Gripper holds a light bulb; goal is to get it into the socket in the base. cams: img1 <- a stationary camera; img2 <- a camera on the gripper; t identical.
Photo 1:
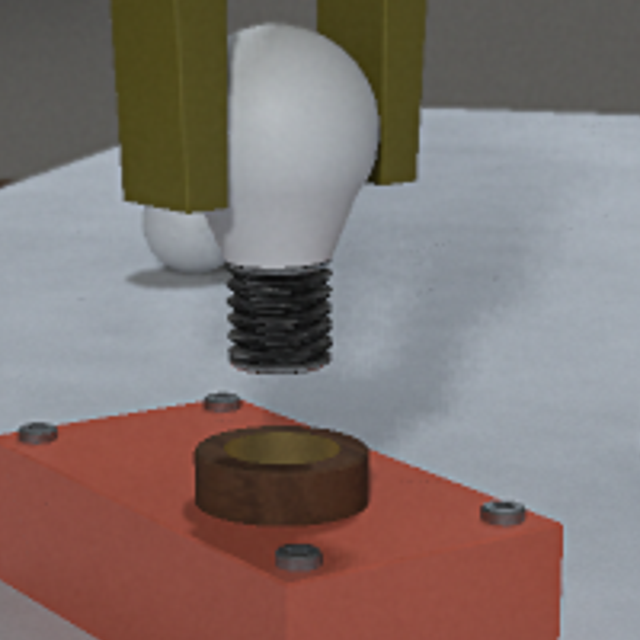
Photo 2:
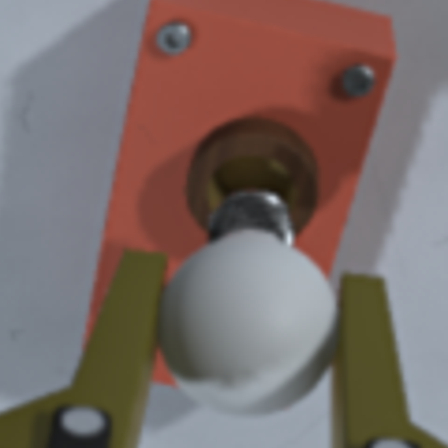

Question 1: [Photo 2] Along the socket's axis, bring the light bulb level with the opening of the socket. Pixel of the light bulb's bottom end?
(255, 193)
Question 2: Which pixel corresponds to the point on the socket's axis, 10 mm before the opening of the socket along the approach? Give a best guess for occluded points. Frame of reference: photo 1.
(282, 374)
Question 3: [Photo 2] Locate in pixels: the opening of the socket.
(251, 194)
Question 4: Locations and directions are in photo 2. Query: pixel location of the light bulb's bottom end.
(251, 226)
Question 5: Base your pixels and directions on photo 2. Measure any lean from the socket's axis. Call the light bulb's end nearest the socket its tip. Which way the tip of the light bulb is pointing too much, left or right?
It points too much to the left.
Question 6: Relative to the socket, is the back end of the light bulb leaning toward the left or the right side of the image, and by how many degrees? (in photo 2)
Toward the right side, 2 degrees
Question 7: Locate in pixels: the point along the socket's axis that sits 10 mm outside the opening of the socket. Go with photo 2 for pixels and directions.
(248, 222)
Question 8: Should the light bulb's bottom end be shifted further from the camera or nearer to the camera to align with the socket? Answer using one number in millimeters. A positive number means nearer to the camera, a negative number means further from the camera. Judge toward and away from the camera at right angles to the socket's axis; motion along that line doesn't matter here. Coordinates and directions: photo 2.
-0.4
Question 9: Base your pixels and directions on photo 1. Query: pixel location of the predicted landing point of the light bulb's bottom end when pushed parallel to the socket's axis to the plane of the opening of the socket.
(280, 449)
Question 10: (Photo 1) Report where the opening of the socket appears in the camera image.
(282, 448)
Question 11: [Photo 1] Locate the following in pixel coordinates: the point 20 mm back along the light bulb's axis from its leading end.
(277, 209)
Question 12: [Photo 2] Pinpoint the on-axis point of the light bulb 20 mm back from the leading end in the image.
(249, 289)
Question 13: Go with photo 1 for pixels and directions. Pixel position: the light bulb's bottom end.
(280, 361)
